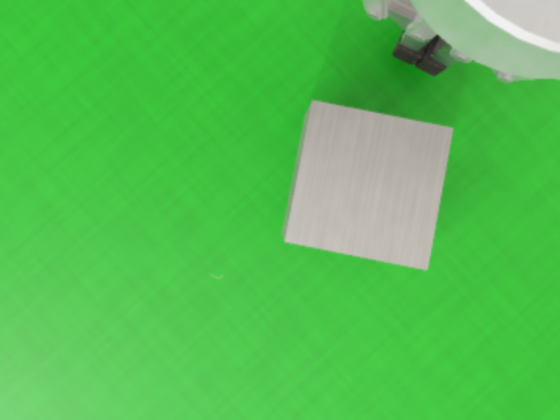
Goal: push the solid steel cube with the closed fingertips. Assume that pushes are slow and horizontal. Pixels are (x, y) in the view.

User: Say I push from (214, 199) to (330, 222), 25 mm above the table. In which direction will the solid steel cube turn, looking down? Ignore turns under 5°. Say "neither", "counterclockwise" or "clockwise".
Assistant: counterclockwise

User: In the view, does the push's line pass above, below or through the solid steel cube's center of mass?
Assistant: Below it

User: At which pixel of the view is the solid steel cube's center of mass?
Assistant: (359, 185)

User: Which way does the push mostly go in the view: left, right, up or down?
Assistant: right
